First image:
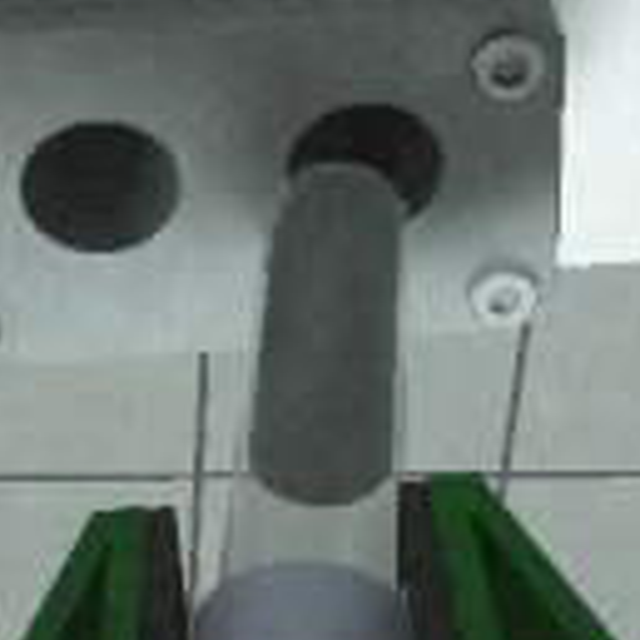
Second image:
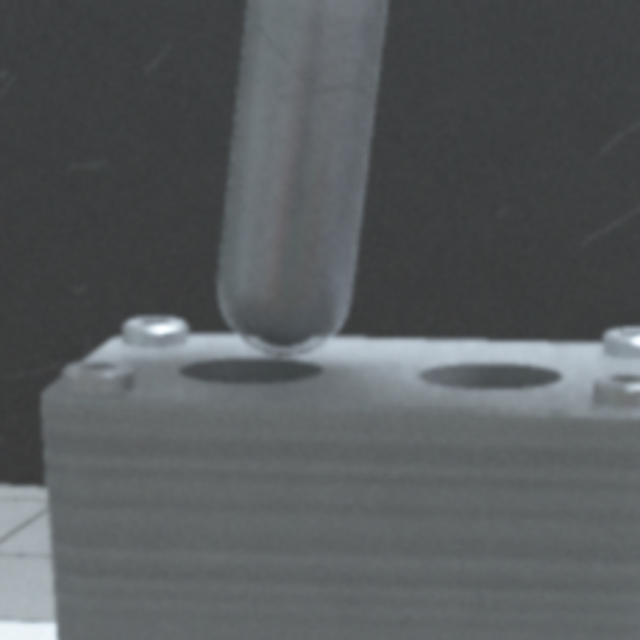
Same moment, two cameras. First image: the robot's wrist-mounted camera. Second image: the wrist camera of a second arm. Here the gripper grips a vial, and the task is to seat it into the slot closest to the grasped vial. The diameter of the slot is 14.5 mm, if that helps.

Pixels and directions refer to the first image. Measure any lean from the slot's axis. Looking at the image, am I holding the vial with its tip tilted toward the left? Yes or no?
No
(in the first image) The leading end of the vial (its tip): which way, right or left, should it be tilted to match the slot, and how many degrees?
Left, 8.0°
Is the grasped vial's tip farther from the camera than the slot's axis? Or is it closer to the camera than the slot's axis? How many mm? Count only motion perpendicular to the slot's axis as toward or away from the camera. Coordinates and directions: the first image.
farther, 0.8 mm
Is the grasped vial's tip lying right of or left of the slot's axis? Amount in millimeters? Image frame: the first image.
left, 2.6 mm
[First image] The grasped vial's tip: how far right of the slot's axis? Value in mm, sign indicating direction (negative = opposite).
-2.6
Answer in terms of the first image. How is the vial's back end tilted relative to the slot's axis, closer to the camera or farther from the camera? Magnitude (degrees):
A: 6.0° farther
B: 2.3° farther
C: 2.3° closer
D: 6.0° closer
B
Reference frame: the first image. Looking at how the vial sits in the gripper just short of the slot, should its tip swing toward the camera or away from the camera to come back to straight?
Its tip should swing 2.3° away from the camera.
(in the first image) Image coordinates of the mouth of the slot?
(365, 170)
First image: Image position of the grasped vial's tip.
(339, 191)
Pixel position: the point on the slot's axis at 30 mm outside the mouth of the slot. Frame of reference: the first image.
(402, 385)
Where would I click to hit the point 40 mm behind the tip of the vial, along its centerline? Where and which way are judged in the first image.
(314, 527)
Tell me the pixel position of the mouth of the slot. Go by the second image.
(251, 370)
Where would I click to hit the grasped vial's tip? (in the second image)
(277, 353)
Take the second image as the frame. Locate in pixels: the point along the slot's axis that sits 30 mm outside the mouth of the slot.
(241, 54)
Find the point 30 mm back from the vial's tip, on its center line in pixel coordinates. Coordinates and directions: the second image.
(313, 40)
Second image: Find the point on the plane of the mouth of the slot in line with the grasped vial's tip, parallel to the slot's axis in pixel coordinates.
(277, 368)
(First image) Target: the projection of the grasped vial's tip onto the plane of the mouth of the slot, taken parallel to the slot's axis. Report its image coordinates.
(338, 182)
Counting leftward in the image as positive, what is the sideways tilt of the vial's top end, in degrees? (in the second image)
-8.1°
